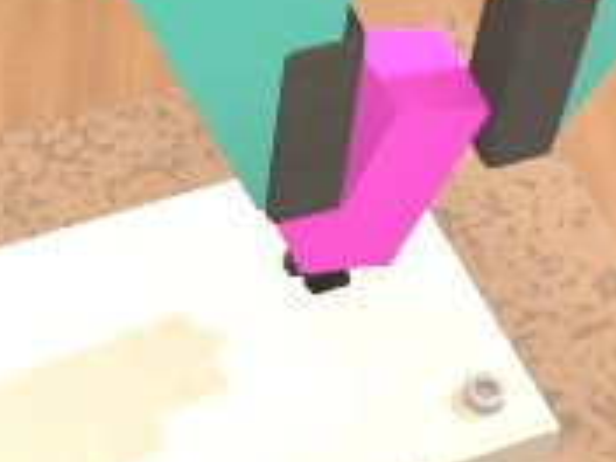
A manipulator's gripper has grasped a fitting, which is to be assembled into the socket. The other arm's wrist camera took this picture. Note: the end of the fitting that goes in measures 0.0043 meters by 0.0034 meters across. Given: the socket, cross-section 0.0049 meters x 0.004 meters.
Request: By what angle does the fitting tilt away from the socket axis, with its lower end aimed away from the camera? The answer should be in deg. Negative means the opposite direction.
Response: -8.0

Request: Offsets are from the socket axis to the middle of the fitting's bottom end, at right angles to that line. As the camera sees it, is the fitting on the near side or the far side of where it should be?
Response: the near side

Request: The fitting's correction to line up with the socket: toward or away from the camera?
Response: Away

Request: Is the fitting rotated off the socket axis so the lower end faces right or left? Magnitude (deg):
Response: 19.6° left

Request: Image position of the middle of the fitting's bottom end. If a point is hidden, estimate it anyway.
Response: (301, 267)

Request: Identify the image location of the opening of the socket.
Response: (326, 278)

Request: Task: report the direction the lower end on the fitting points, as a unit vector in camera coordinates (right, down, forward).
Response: [-0.37, 0.67, 0.64]

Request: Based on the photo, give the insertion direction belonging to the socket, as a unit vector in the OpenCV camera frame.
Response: [-0.03, 0.64, 0.77]

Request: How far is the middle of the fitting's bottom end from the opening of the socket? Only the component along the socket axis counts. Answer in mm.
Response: 6.8 mm

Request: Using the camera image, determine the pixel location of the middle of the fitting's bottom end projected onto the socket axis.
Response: (330, 237)

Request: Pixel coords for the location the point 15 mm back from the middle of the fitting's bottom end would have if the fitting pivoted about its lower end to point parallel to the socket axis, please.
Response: (309, 166)

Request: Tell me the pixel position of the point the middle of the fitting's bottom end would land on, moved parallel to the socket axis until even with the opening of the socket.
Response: (298, 308)
